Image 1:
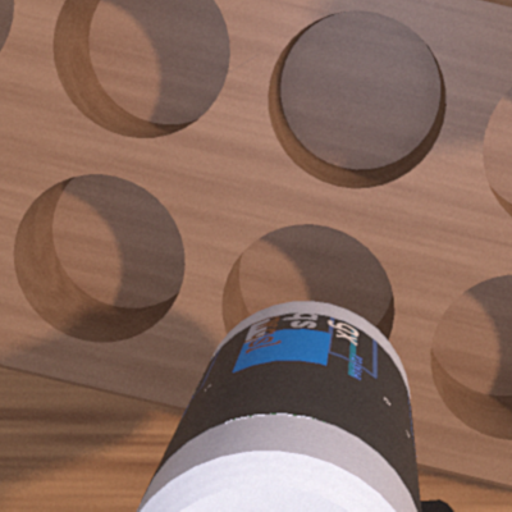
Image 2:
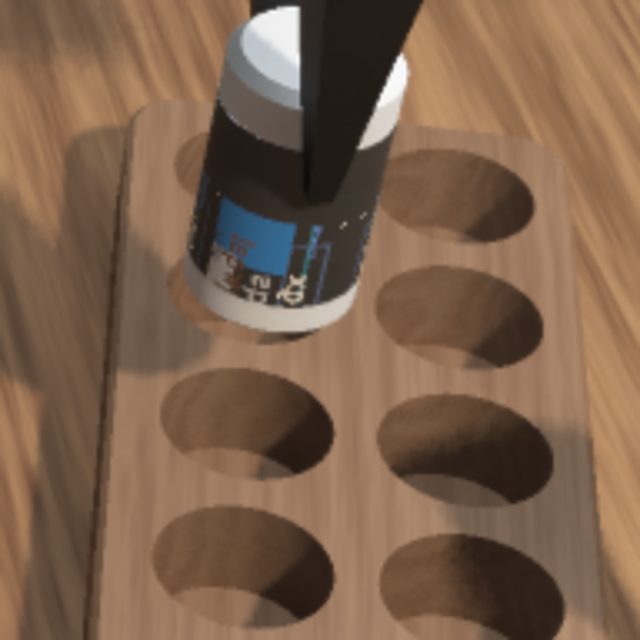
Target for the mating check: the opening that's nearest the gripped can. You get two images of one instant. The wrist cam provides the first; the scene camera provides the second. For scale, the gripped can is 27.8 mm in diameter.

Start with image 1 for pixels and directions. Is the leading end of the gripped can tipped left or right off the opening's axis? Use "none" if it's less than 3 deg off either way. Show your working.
Leading end at (306, 396)
20 mm back along its center line: (294, 466)
If it were straight, that would be at (291, 469)
The difference has a component of 2.1 px right
At about 8.79 px/mm, that's 2.1 / 8.79 = 0.2 mm
Its back end leans asin(0.2 / 20) = 1° that way, so its leading end points left
So: none
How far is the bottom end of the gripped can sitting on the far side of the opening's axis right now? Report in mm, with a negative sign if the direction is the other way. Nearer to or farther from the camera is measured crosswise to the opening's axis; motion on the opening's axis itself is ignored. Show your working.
Image 1: leading end at (306, 396), opening at (308, 308)
Image 2: leading end at (266, 286), opening at (246, 422)
Let g be the gap along the axis, d the offset away from image 1's camera, and s the offset to the right in image 1
s ≈ 2.9 mm
In image 1 it looks 11.3 mm out along the axis: 0.33 g + 0.94 d - 0.03 s = 11.3
In image 2 it looks 22.4 mm out along the axis: 0.77 g - 0.06 d - 0.63 s = 22.4
Solving: g = 31.5 mm, d = 1.0 mm
So: 1.0
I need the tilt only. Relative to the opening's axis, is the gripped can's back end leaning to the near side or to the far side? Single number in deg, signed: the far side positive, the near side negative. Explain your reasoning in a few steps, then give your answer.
If it were straight, the gripped can would be seen about 24° from end-on
It's seen about 23° from end-on
Its back end leans 24 - 23 = 1° to the near side, so its leading end points to the far side
So: -1
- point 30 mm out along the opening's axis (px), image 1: (289, 379)
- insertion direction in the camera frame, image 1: [0.03, -0.13, 0.99]
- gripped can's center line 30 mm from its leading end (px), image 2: (299, 140)
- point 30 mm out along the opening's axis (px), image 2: (272, 284)
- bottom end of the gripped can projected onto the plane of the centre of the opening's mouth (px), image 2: (239, 432)
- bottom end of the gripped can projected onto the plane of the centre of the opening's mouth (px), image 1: (323, 319)
